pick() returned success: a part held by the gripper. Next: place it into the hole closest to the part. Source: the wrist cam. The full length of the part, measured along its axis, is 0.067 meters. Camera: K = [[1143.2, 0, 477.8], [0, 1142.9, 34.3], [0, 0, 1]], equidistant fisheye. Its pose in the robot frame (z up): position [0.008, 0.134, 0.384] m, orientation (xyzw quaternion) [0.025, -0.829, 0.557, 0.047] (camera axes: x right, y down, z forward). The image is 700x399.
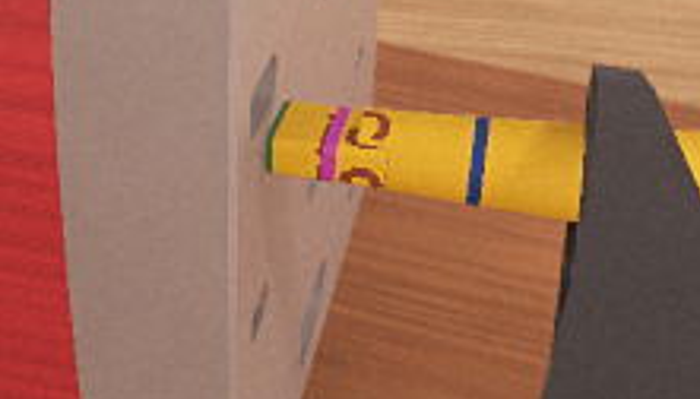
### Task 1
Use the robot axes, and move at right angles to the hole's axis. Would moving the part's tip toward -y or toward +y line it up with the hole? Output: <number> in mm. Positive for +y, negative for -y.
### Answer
1
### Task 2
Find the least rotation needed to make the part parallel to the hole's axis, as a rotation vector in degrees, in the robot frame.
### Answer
[0, 0, 0]
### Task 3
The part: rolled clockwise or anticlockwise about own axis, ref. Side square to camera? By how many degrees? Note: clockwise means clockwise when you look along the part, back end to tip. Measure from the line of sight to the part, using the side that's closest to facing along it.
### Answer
28° anticlockwise
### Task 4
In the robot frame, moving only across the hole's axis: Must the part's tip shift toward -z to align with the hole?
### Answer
no
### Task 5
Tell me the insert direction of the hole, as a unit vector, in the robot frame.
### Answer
[1.00, -0.07, 0.00]
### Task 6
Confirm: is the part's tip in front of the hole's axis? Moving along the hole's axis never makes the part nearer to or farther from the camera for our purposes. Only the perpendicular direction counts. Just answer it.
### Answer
no
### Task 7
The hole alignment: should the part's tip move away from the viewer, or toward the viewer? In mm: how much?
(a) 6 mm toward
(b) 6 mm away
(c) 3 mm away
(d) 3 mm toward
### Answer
d
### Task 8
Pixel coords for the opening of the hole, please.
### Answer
x=263, y=95
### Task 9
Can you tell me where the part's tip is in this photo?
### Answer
x=275, y=135
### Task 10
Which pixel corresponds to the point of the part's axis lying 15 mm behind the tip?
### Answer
x=430, y=155
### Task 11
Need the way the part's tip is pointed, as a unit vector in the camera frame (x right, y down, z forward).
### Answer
[-0.99, -0.12, 0.02]
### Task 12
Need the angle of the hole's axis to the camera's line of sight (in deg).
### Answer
79
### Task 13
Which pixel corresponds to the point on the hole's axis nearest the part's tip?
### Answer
x=274, y=96
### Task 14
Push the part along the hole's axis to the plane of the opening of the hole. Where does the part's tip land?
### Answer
x=265, y=133
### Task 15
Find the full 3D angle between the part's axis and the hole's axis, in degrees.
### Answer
0
